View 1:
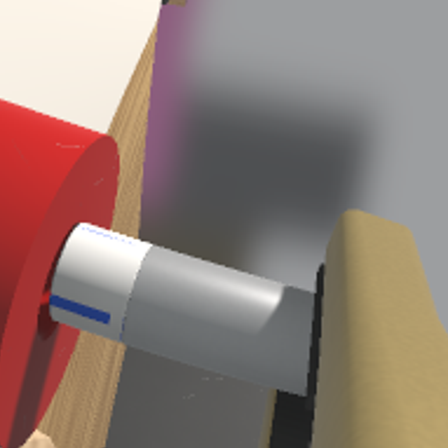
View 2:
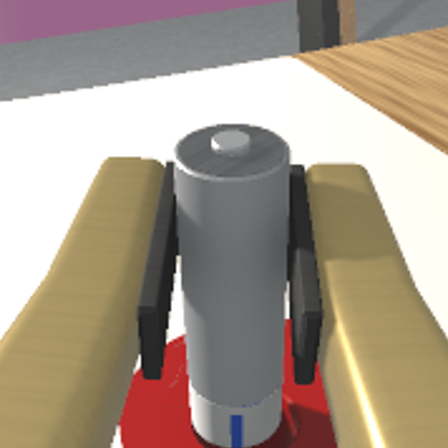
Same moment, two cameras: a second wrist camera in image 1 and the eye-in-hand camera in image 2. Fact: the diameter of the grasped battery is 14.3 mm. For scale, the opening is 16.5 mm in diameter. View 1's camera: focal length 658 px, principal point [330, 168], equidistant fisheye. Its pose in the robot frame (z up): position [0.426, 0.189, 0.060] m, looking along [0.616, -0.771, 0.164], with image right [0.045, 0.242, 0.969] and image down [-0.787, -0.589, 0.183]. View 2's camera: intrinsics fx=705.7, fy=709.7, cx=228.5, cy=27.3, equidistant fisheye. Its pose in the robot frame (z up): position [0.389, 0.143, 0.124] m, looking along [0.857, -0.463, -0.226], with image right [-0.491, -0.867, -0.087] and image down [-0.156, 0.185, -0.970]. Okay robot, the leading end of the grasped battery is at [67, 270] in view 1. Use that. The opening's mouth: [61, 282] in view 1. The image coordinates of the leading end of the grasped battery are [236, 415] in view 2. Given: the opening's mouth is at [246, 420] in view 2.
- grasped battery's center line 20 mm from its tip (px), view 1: [203, 314]
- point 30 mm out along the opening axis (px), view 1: [266, 349]
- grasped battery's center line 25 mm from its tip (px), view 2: [234, 303]
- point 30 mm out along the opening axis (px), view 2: [252, 280]
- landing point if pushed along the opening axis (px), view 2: [236, 416]
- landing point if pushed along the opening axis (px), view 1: [65, 269]

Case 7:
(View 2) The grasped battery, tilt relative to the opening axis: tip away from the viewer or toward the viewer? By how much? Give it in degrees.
0.9° away

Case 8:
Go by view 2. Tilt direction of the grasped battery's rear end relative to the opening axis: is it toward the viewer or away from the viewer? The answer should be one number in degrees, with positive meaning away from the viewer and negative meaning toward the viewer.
-0.9

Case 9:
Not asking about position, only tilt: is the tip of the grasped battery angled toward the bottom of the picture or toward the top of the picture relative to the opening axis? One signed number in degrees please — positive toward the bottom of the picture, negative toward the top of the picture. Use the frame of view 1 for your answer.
0.9
